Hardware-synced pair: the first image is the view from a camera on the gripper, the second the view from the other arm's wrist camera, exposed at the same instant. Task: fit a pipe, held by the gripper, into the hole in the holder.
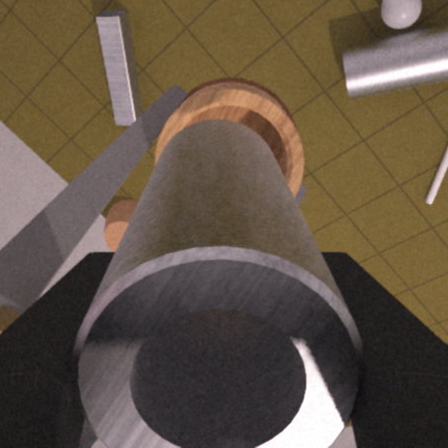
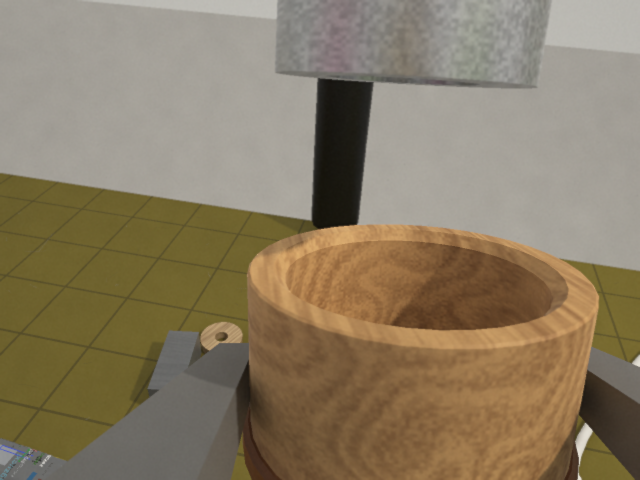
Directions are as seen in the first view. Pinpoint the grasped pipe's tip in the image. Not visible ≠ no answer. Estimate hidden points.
(216, 180)

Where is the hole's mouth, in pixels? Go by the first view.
(228, 165)

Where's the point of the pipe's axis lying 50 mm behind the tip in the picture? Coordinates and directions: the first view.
(217, 242)

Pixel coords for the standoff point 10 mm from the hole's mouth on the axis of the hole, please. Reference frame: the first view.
(228, 172)

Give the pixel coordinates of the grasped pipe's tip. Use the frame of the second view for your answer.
(402, 80)

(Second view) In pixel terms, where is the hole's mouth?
(414, 266)

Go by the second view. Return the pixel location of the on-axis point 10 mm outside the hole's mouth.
(418, 210)

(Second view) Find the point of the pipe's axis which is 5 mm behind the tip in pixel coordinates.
(405, 46)

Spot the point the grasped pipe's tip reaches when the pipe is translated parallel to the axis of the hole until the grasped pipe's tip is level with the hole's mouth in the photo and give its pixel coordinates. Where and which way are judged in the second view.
(391, 266)

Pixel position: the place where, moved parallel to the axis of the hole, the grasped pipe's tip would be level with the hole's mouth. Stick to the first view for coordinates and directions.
(220, 158)

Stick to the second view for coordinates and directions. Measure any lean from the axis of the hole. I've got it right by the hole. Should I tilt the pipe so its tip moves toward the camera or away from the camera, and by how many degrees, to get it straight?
Tip away from the camera, 2°

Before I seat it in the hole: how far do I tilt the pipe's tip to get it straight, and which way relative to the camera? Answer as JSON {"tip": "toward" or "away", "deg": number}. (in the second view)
{"tip": "away", "deg": 2}

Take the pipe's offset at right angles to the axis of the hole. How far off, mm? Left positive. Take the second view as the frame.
4.0 mm

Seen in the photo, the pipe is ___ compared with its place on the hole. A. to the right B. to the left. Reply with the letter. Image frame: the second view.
B

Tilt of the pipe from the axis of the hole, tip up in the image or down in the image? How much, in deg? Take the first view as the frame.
0°

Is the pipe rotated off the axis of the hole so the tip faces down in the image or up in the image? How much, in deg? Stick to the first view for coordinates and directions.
0°
